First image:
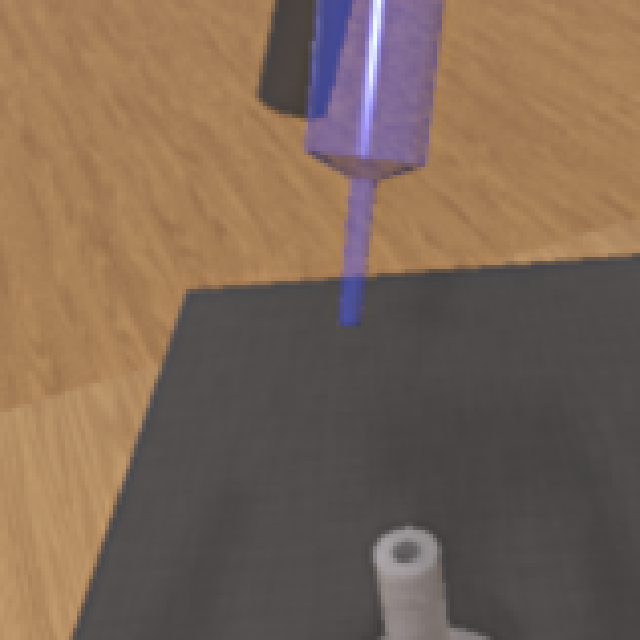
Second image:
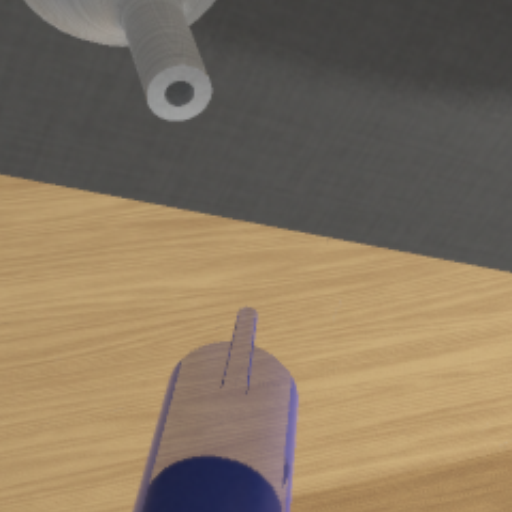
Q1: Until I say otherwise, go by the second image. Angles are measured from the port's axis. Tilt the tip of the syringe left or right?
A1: Left

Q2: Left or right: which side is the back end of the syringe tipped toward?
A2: Left

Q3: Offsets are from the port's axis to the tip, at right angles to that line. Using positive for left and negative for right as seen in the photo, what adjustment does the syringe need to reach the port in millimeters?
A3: -1.6 mm

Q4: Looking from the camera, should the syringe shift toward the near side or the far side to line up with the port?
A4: Near side

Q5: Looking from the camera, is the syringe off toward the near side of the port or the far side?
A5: Far side

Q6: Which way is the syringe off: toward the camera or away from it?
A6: Away from the camera, 3.5 mm.

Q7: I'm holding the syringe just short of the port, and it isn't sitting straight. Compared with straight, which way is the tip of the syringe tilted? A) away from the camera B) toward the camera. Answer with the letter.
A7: A
